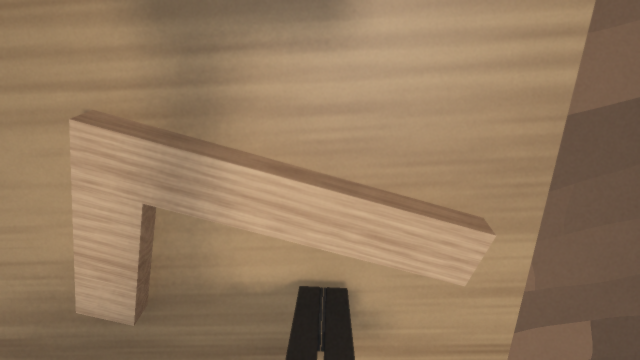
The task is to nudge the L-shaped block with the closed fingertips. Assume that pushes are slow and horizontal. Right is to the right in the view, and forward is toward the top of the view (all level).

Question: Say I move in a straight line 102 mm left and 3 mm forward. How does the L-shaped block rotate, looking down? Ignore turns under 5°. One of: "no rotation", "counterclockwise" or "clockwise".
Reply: clockwise
